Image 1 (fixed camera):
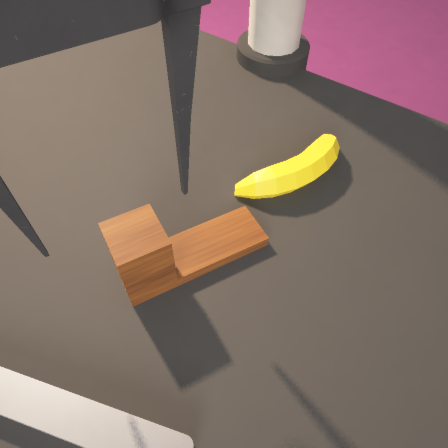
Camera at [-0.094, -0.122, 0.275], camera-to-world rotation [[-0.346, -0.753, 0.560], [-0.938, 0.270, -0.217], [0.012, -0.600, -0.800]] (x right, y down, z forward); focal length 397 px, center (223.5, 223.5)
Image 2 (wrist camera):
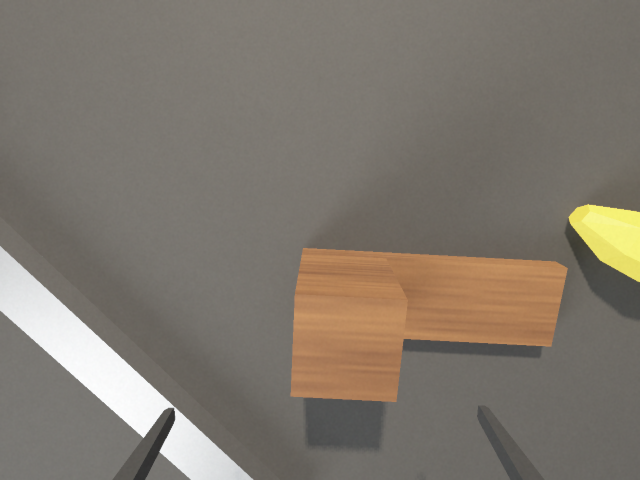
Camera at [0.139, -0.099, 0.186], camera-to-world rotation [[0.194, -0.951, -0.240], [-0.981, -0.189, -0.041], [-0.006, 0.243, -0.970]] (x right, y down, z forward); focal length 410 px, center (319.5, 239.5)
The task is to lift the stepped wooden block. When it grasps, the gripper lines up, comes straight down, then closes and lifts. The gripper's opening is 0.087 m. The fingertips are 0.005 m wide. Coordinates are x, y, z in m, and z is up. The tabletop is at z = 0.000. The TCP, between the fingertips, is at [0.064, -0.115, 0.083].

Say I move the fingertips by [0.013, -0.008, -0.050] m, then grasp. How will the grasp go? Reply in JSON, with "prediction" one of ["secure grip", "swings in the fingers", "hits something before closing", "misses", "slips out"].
{"prediction": "secure grip"}

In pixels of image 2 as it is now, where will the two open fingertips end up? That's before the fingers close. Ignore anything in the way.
[241, 307] and [459, 305]
